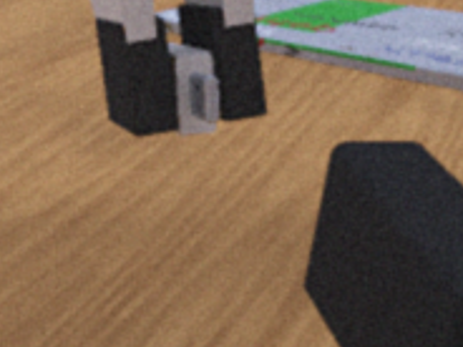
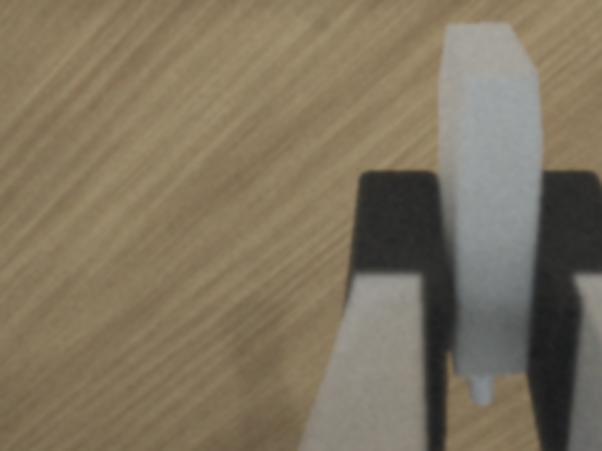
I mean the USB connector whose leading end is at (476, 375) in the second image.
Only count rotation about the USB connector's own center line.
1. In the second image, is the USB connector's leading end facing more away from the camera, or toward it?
away
